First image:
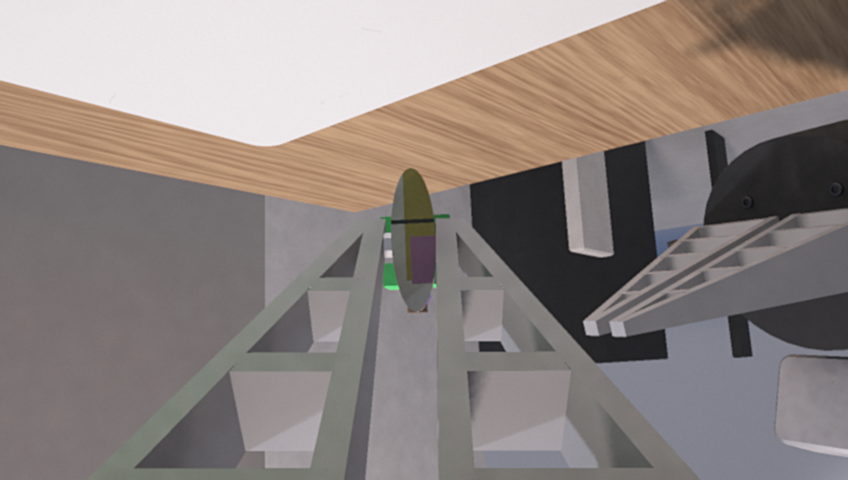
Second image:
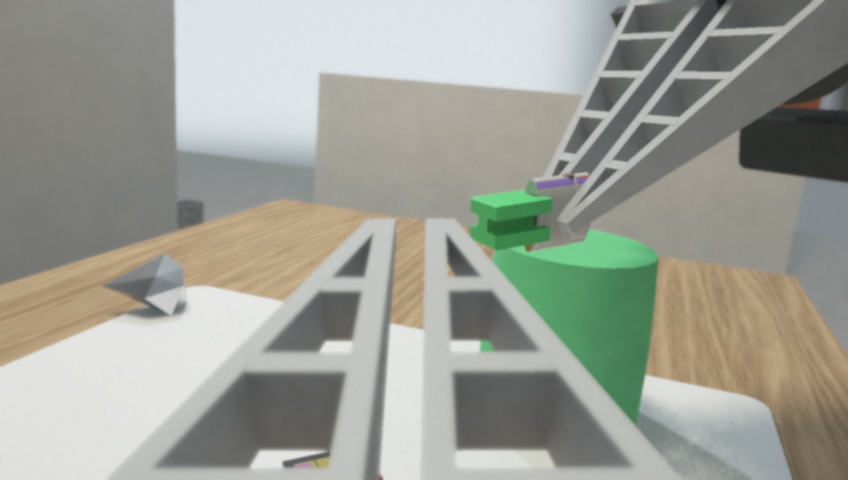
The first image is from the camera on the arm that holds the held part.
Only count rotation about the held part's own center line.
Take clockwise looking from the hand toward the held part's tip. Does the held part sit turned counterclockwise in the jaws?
yes
